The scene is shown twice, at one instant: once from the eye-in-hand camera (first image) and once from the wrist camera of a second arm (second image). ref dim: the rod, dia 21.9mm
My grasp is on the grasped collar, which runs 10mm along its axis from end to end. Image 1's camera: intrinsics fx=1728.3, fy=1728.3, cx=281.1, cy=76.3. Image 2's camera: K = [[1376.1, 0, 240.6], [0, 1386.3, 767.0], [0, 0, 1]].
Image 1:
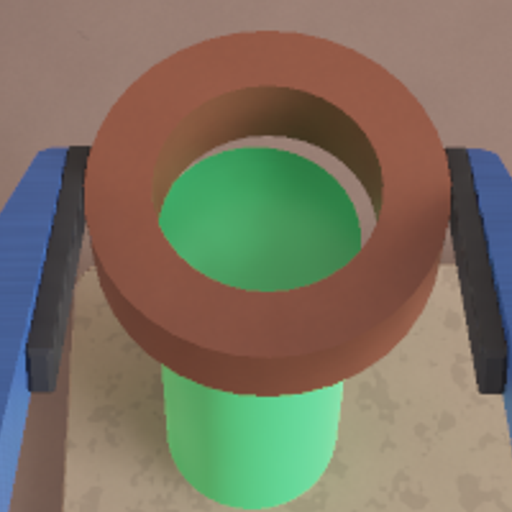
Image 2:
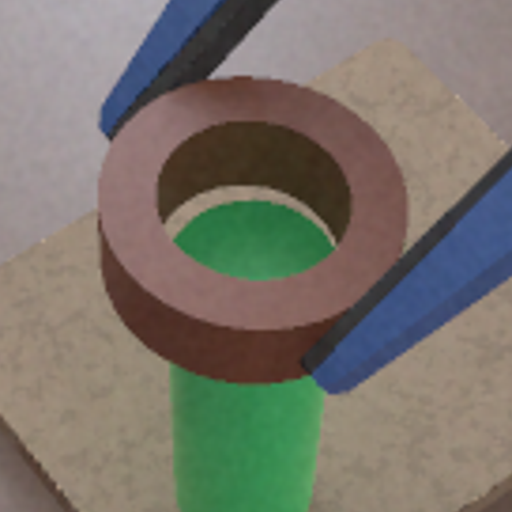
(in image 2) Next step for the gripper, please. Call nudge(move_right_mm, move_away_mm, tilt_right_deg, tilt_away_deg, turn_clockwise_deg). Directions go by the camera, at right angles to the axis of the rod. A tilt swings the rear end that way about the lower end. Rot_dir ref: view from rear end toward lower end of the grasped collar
nudge(0.6, -0.9, -3, -1, 0)
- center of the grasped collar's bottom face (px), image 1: x=267, y=232
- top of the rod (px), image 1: x=256, y=236
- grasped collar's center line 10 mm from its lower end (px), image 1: x=267, y=187
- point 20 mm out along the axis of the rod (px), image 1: x=259, y=134
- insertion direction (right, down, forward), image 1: [-0.02, 0.56, 0.83]
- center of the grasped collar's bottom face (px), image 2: x=247, y=260
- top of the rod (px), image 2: x=252, y=272
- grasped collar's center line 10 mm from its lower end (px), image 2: x=253, y=201
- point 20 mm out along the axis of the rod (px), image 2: x=257, y=151
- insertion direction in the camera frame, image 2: [-0.02, 0.32, 0.95]
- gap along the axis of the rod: 1.0 mm
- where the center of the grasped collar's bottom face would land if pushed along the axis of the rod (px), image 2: x=247, y=266
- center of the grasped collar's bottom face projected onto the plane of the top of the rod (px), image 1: x=267, y=236
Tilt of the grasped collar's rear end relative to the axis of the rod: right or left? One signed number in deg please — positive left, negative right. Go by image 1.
+1
